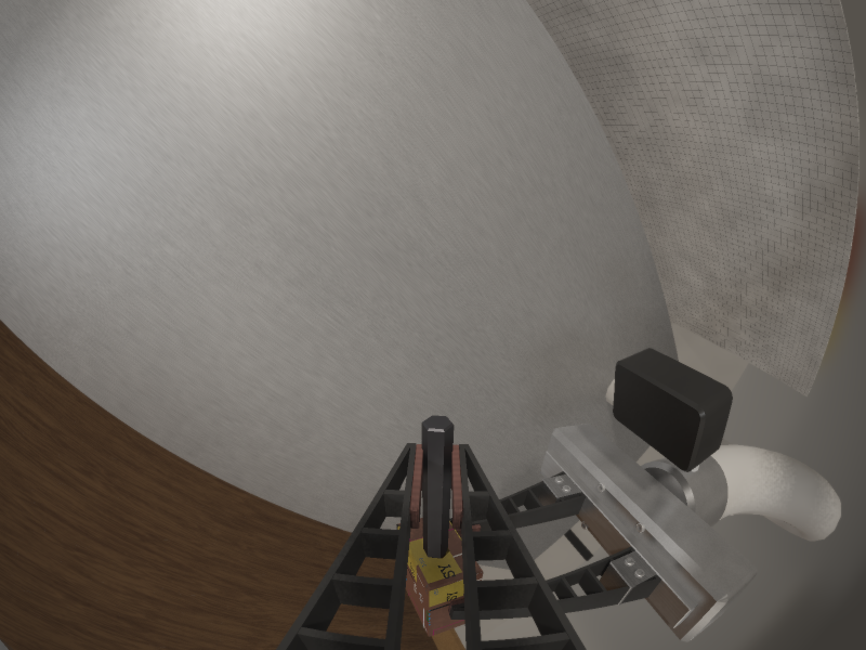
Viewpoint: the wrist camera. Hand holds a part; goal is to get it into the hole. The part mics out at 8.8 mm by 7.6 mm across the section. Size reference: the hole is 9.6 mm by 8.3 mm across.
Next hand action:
Shift the part 1 mm right and 5 mm away from the camera. Then push it straight in.
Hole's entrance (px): (437, 549)
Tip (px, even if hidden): (435, 550)
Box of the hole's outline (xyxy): [425, 541, 449, 558]
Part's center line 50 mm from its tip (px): (437, 443)
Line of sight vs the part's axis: 36.8°
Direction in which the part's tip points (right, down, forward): [-0.01, 0.95, 0.30]
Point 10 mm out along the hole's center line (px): (437, 533)
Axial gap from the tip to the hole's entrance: 6 mm
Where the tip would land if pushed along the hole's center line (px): (435, 559)
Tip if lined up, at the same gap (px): (437, 540)
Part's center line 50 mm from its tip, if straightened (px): (438, 442)
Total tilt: 0.4°
